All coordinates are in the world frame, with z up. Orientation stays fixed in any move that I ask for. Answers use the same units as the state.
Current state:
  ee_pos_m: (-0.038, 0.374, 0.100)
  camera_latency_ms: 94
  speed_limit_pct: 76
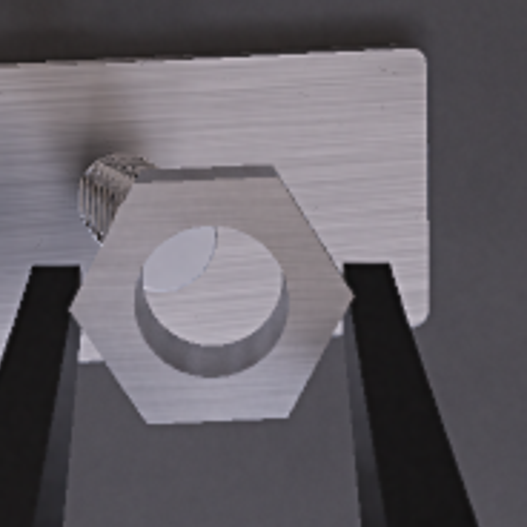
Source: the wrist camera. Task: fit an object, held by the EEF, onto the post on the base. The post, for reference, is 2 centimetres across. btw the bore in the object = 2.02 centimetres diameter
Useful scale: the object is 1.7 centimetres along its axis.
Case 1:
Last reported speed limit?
76%
